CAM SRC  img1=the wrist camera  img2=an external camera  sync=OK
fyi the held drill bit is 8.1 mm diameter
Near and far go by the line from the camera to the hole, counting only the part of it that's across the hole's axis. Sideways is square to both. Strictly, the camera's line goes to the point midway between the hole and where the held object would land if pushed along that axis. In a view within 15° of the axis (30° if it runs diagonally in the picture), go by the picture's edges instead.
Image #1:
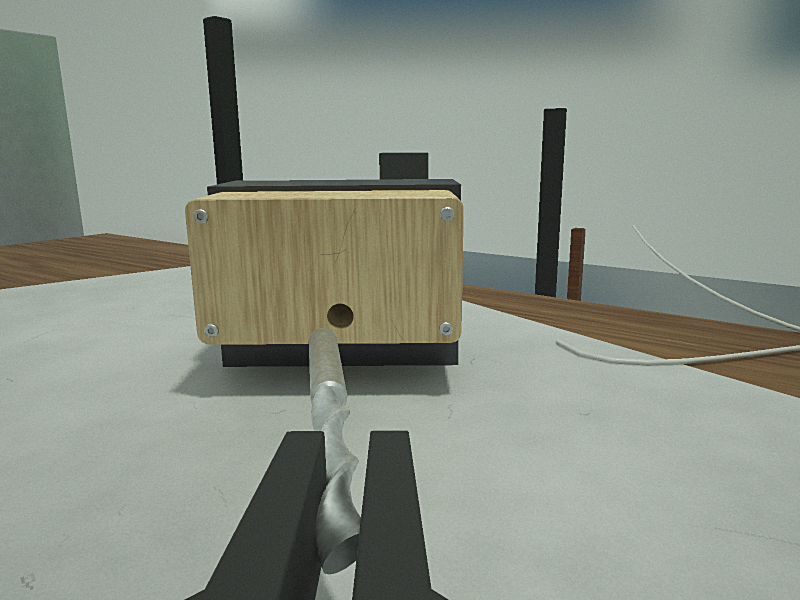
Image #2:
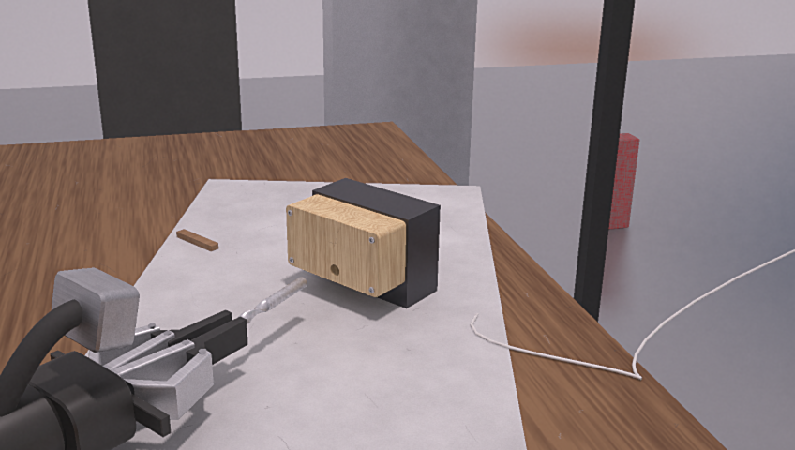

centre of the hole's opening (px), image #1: (340, 316)
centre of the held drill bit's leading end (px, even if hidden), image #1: (322, 340)
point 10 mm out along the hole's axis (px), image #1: (337, 324)
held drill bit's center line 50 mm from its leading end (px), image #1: (330, 412)
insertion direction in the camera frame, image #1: [0.00, -0.25, 0.97]
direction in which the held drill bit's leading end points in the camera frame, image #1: [-0.16, -0.24, 0.96]
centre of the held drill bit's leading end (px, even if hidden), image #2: (303, 281)
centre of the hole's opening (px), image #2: (334, 270)
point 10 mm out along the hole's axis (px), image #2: (325, 274)
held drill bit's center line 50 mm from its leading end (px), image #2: (260, 309)
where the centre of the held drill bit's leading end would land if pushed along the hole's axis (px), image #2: (333, 267)
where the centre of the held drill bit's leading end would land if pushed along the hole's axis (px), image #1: (334, 311)
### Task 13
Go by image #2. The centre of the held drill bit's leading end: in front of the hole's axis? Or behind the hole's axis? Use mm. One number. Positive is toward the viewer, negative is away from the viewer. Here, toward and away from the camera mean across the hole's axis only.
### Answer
-1
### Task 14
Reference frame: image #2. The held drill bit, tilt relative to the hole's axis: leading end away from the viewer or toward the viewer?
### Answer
away
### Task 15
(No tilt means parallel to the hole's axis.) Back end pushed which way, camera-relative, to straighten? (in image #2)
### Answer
Away from the camera.
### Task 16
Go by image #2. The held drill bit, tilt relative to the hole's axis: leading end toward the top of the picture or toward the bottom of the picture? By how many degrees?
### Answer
up, 5°
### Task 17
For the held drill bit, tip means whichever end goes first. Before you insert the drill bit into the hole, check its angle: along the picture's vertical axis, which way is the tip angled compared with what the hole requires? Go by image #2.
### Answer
Up
